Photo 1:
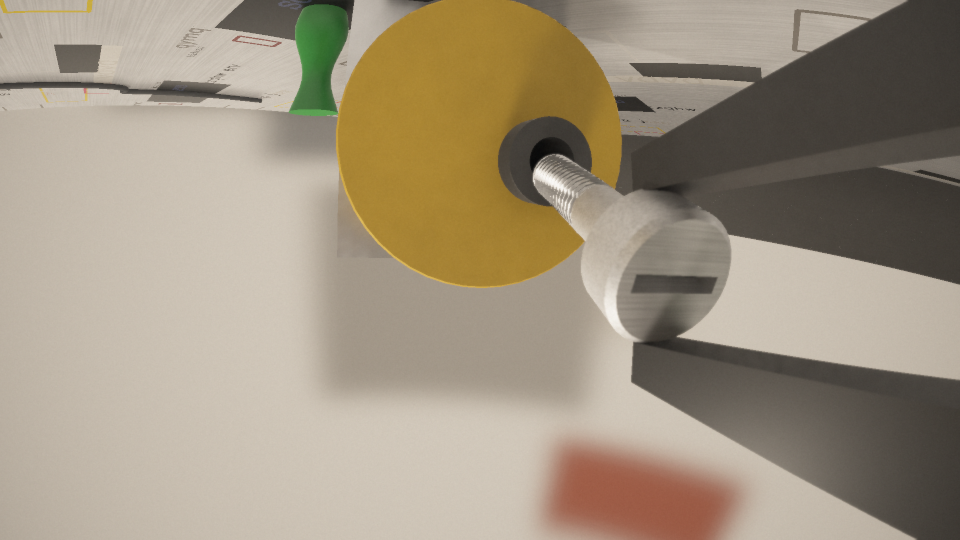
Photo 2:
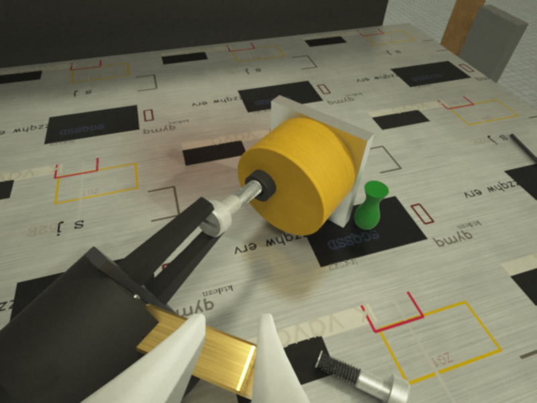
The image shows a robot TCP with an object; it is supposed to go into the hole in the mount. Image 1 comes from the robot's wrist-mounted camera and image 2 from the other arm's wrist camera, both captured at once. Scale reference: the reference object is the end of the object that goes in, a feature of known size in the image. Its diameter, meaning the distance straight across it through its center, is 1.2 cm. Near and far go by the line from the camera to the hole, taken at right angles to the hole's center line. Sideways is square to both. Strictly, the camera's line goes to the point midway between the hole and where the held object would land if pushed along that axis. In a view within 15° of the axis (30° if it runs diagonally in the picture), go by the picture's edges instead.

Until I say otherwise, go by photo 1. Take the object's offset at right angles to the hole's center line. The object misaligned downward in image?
Yes
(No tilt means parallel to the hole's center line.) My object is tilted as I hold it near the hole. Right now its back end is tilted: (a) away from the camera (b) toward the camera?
b
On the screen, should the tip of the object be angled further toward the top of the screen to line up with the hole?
No
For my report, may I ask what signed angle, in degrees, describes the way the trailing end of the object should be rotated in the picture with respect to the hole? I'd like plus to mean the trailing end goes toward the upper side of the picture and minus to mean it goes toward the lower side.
+14°
